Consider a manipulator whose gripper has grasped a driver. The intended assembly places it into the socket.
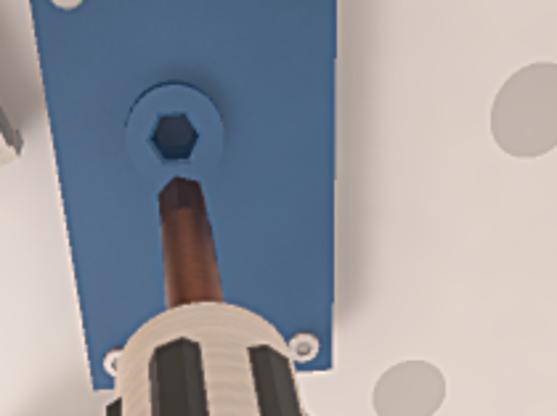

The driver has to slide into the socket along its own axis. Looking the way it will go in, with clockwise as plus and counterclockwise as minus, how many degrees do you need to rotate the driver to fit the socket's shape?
-19°
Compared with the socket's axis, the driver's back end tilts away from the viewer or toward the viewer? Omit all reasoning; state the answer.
Away
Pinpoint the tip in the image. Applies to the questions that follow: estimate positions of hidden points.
[182, 198]
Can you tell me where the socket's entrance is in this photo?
[175, 138]
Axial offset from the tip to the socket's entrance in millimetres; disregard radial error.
26.1 mm
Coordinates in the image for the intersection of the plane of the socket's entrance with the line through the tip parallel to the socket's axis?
[175, 140]
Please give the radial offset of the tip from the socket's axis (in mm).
0.3 mm
